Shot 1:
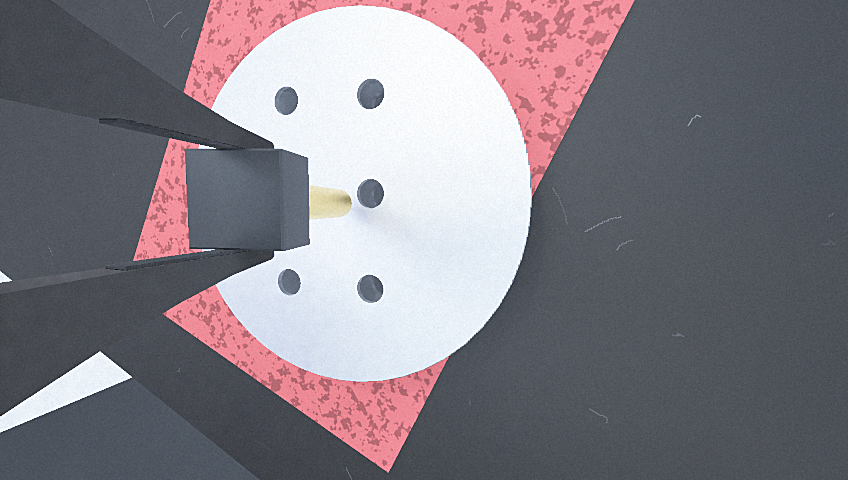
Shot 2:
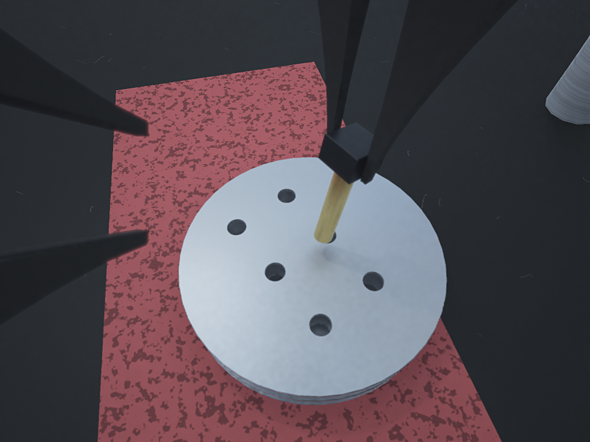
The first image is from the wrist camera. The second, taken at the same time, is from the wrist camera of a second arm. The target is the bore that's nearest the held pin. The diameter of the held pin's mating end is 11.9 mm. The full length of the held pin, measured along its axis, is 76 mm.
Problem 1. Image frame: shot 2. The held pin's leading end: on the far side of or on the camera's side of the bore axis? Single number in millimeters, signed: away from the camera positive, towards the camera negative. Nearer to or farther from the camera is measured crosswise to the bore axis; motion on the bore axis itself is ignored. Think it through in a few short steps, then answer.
Shot 2: tip at [322, 237], bore at [326, 235]
Shot 1: tip at [339, 203], bore at [370, 193]
Let g be the gap along the axis, d the offset away from shot 2's camera, and s the offset to the right in shot 2
s ≈ -2.5 mm
In shot 2 it looks -2.0 mm out along the axis: 0.54 g + 0.84 d + 0.01 s = -2.0
In shot 1 it looks 12.7 mm out along the axis: 0.42 g - 0.61 d - 0.67 s = 12.7
Solving: g = 11.8 mm, d = -9.9 mm
=> -9.9
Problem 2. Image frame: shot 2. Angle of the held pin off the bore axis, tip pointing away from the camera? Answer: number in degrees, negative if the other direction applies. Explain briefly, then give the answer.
Tip at [322, 237]
50 mm back along its center line: [343, 179]
If it were straight, that would be at [328, 186]
The difference has a component of 10.6 px away from the camera
At about 1.45 px/mm, that's 10.6 / 1.45 = 7.3 mm
Its back end leans asin(7.3 / 50) = 8° that way, so its tip points towards the camera
=> -8
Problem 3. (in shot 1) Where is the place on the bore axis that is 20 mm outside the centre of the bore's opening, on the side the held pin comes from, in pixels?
[349, 191]
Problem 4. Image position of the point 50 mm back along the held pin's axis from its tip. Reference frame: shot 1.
[286, 201]
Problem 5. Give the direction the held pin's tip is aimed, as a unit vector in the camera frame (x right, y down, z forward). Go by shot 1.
[0.08, -0.09, 0.99]
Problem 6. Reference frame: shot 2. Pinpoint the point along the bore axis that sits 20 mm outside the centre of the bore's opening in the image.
[328, 218]
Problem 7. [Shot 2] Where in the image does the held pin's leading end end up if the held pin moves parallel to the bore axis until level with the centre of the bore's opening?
[321, 246]
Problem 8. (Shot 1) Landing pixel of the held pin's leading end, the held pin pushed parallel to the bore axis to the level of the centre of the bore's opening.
[352, 203]
